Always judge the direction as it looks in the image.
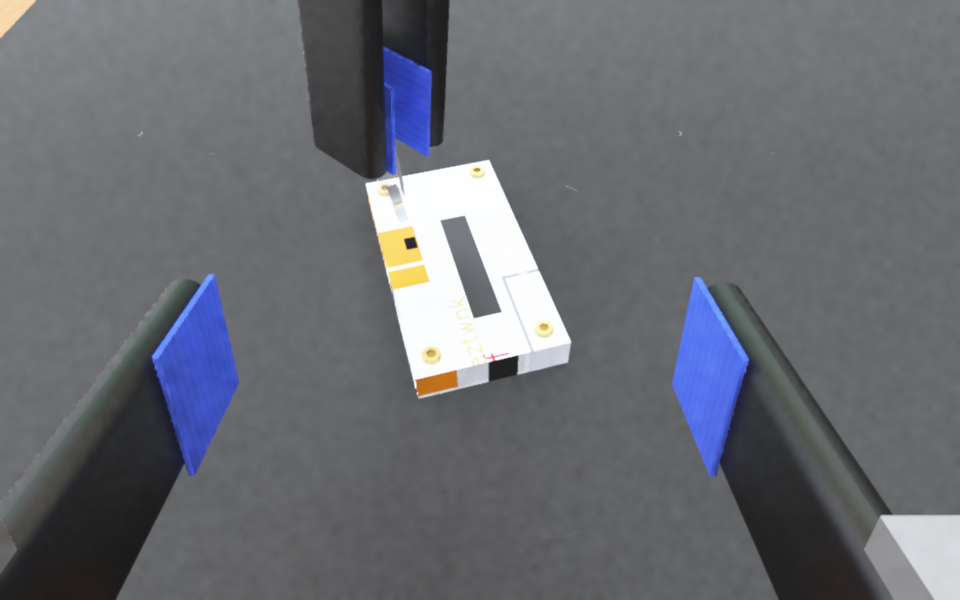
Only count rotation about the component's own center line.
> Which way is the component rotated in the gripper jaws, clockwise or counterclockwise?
Clockwise
